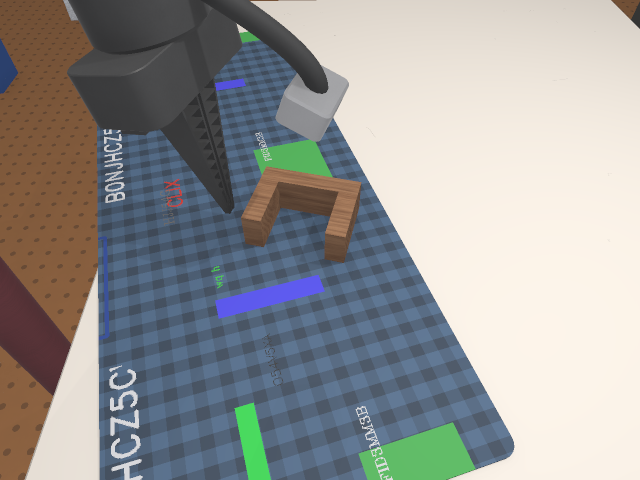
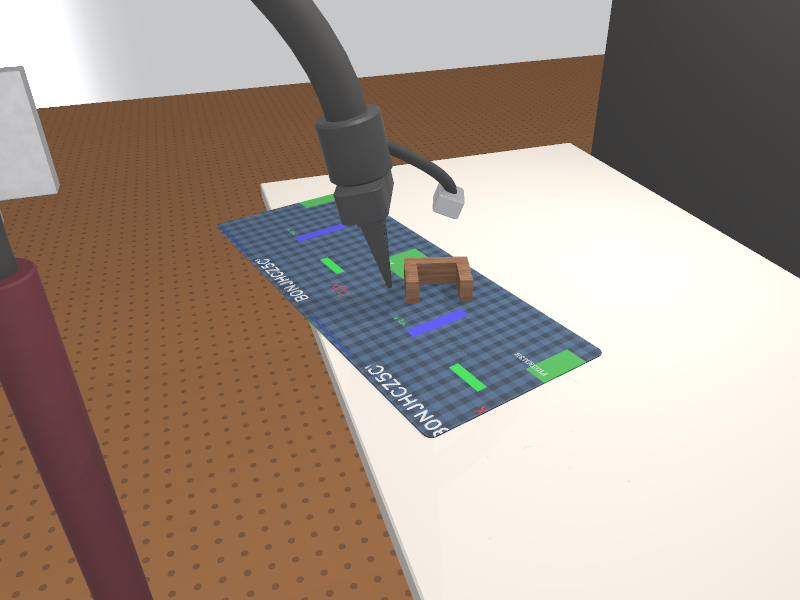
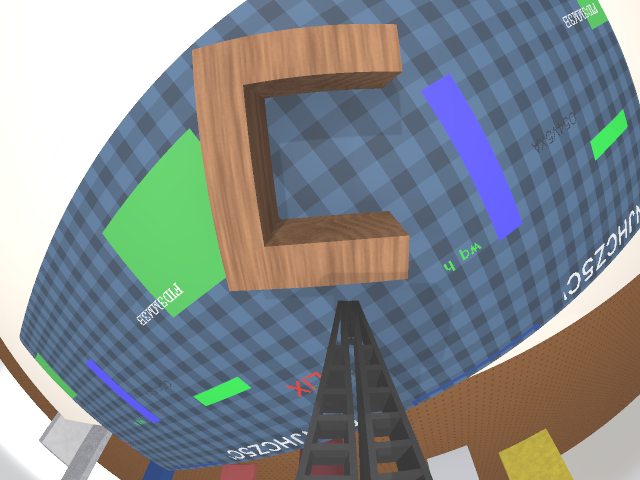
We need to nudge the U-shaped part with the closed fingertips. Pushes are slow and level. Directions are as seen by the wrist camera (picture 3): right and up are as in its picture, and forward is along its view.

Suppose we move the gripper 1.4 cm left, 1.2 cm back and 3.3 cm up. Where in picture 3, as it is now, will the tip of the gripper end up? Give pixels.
(312, 223)

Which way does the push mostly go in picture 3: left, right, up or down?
up

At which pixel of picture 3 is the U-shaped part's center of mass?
(287, 160)

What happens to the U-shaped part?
It slides along with almost no turn.

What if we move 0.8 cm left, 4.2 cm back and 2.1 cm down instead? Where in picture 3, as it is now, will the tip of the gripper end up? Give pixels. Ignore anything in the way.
(333, 402)

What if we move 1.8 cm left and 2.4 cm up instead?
(304, 247)
